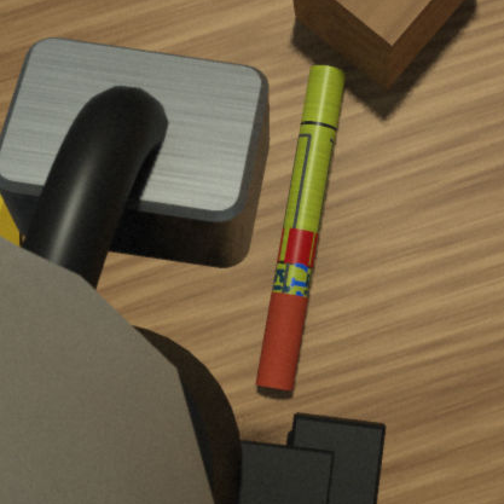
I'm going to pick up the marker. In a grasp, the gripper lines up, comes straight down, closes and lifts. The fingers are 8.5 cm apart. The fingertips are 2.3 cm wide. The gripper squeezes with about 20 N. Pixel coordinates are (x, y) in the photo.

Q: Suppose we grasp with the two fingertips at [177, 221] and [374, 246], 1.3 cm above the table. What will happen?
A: It slips out as the fingers close.
